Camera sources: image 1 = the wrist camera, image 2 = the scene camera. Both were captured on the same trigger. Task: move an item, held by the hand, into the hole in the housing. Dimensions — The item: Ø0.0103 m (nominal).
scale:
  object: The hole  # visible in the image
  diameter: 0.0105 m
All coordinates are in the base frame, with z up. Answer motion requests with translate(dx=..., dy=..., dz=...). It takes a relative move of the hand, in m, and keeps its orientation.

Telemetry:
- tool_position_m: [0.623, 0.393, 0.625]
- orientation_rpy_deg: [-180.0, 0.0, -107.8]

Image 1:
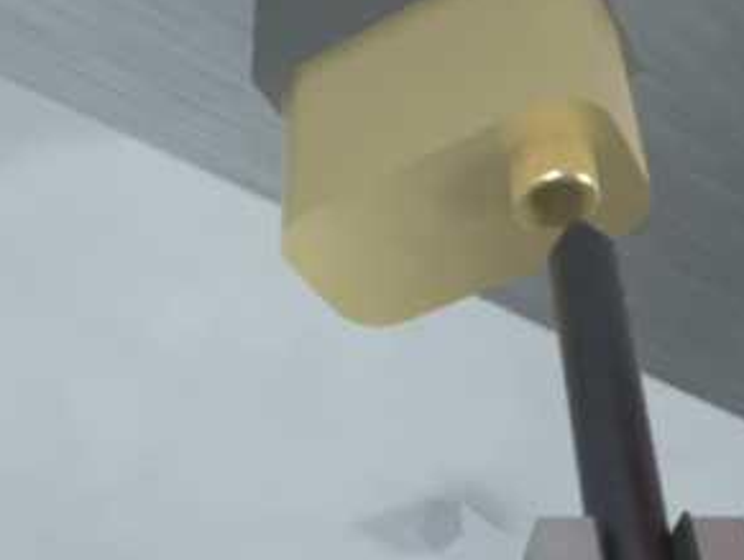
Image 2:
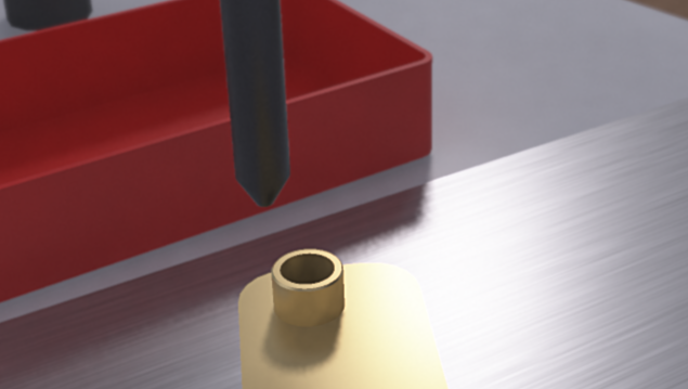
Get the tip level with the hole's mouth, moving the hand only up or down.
translate(dx=0.000, dy=0.000, dz=-0.013)
